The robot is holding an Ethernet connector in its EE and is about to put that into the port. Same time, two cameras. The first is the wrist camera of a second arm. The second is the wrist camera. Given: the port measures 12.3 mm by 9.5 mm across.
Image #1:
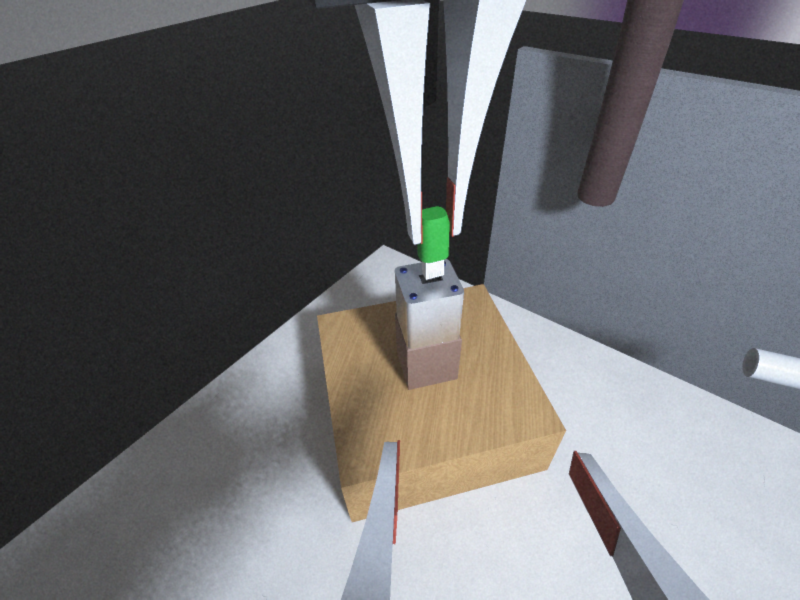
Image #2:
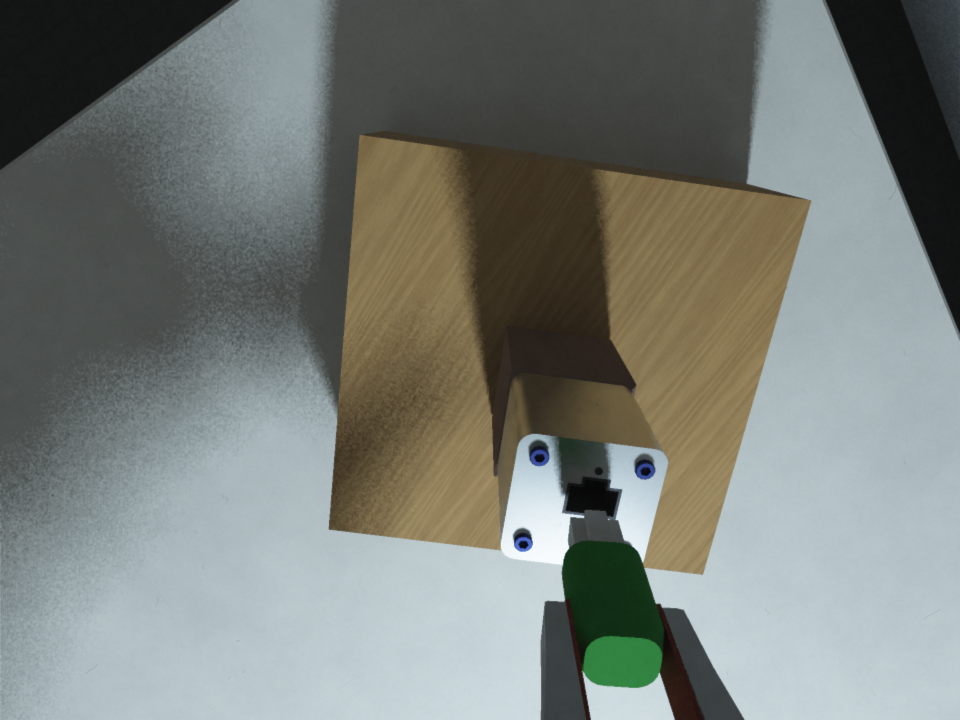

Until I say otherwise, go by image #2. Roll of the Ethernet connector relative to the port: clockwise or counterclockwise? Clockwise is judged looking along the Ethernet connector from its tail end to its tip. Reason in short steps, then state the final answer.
Across its tip, its midline runs from [568, 528] to [616, 531]
Matched to the port, that would run from [568, 526] to [616, 532]
So it's rolled about 4° counterclockwise
Final answer: counterclockwise
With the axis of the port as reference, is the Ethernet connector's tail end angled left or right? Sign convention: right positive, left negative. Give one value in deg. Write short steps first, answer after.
Tip at [592, 529]
30 mm back along its center line: [611, 611]
If it were straight, that would be at [614, 612]
The difference has a component of 3.2 px left
At about 4.96 px/mm, that's 3.2 / 4.96 = 0.6 mm
Its tail end leans asin(0.6 / 30) = 1° that way, so its tip points right
Final answer: -1
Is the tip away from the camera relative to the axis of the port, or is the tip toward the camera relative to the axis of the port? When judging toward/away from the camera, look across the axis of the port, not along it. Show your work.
Image #2: tip at [592, 529], port at [591, 501]
Image #1: tip at [433, 274], port at [430, 277]
Let g be the gap along the axis, d the offset away from image #2's camera, and s the offset to the right in image #2
s ≈ -1.7 mm
In image #2 it looks 6.5 mm out along the axis: 0.53 g + 0.85 d + 0.01 s = 6.5
In image #1 it looks 2.2 mm out along the axis: 0.75 g - 0.5 d + 0.44 s = 2.2
Solving: g = 6.4 mm, d = 3.7 mm
Final answer: away
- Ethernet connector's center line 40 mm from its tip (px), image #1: [433, 219]
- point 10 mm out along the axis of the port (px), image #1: [431, 265]
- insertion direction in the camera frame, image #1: [0.02, 0.72, 0.70]
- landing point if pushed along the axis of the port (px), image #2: [588, 515]
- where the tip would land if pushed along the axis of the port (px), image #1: [432, 282]
